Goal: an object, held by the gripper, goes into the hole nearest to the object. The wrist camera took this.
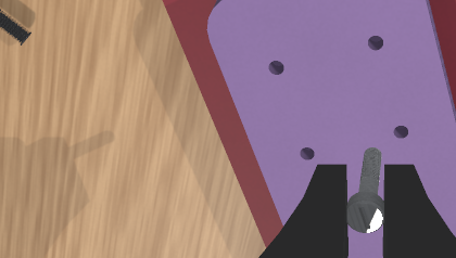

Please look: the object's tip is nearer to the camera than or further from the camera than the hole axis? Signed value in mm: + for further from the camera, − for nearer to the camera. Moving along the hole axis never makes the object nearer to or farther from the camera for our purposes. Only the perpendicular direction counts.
1.0

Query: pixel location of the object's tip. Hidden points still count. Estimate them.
[372, 154]

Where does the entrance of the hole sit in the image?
[375, 42]

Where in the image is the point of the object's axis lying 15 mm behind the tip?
[366, 205]

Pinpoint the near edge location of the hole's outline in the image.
[375, 35]

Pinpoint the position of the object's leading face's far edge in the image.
[372, 162]

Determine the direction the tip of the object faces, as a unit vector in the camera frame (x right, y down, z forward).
[0.07, -0.55, 0.83]

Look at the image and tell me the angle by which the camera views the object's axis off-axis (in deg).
30 deg

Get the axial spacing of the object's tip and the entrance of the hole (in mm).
43.5 mm

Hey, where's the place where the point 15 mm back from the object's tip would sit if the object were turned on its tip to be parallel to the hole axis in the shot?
[372, 205]
